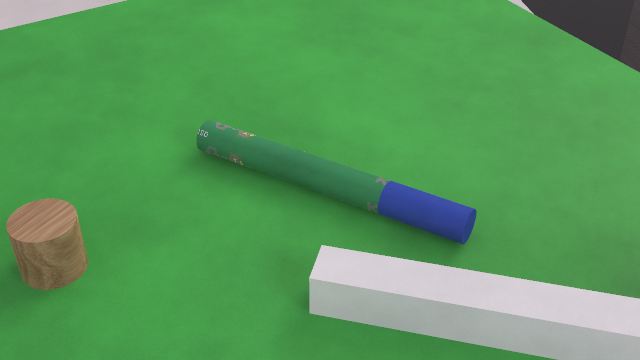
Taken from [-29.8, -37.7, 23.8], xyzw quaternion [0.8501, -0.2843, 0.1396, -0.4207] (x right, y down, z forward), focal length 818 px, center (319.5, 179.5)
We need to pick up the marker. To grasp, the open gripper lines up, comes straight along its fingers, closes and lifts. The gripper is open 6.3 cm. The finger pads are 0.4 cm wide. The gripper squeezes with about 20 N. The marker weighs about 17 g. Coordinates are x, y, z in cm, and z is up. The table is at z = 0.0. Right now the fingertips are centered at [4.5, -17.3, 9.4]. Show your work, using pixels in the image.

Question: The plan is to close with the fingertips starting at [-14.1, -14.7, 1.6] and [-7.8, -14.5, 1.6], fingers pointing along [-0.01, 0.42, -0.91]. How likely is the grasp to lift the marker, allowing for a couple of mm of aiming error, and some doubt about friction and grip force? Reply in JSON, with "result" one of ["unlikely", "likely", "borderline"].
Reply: Open fingertips: [290, 198] and [397, 146]
Their height above the table: 1.6 cm
Way in: clear.
The fingers overlap it by 0.1 cm from their tips.
They meet a corner or a slope.
That's too steep for friction to hold.
Answer: {"result": "unlikely"}
